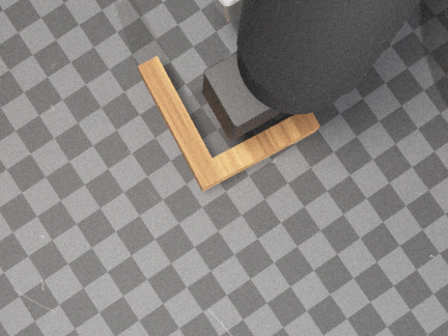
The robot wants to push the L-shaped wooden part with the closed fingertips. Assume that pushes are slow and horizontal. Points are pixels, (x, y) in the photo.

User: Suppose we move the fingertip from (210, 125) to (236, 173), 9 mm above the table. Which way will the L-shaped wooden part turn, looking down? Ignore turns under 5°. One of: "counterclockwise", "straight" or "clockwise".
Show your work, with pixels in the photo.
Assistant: In the photo, it goes mostly down.
The center of mass is at (217, 133).
The push's line passes through the center of mass.
Pushing down, through the center of mass, slides it with almost no turn.
Answer: straight
